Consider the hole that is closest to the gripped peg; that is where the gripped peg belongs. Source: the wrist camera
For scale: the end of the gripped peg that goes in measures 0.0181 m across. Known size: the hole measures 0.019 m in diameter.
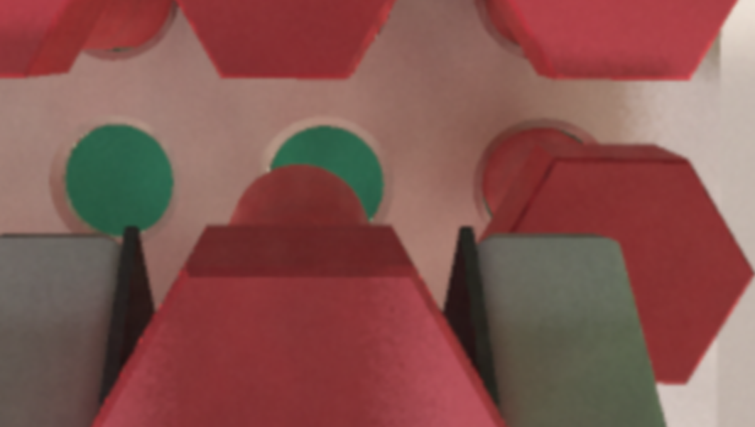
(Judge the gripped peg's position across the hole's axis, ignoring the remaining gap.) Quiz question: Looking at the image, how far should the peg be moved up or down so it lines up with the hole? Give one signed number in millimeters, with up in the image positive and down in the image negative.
+2 mm

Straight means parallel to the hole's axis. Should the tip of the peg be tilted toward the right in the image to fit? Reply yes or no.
yes

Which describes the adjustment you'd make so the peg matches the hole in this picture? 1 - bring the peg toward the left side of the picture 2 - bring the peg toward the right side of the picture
2

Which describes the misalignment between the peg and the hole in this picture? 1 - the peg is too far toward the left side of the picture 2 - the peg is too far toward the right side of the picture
1

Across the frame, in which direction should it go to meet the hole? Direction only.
right
